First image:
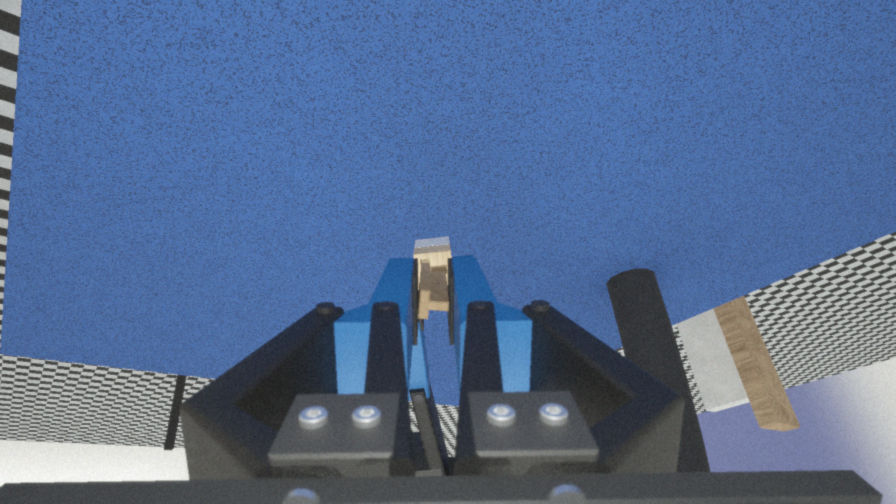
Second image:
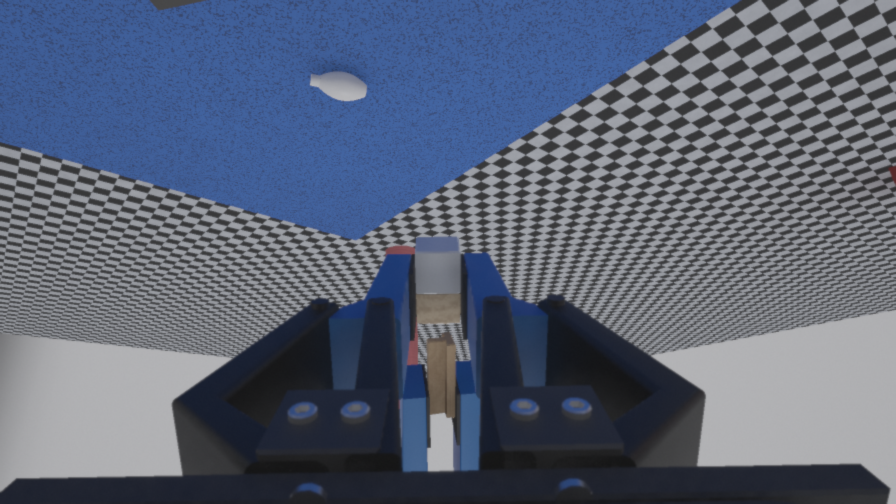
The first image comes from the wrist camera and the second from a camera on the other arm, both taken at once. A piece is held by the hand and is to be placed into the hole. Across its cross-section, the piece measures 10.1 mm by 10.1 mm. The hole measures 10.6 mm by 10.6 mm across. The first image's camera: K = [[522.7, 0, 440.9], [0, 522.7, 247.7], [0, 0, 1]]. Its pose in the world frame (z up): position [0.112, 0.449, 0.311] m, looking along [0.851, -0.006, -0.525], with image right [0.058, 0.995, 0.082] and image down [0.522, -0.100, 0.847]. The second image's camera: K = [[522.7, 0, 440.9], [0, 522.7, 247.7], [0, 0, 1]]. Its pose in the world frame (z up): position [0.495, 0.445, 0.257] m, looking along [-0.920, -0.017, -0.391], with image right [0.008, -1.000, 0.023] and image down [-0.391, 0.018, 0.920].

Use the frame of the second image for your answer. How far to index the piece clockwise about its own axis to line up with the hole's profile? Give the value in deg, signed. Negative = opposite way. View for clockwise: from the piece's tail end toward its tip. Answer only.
-12
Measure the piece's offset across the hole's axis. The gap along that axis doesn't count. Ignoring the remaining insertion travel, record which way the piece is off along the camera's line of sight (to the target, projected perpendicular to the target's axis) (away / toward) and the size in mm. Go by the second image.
Away, 1.6 mm
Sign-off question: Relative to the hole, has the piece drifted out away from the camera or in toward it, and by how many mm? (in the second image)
Out away from the camera, 1.6 mm
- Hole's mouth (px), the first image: (434, 270)
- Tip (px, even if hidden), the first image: (432, 275)
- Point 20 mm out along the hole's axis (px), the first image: (434, 285)
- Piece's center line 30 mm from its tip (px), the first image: (433, 301)
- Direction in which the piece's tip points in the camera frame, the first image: [-0.03, -0.25, 0.97]
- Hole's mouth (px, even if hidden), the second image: (438, 313)
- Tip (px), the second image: (440, 338)
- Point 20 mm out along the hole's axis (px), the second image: (439, 358)
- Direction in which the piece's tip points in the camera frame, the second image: [0.00, -0.93, -0.36]
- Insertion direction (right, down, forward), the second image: [-0.01, -0.93, -0.37]
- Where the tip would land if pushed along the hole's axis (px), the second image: (439, 311)
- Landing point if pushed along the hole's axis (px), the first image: (432, 267)
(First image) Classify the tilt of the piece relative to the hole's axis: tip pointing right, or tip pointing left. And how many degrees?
Left, 1°
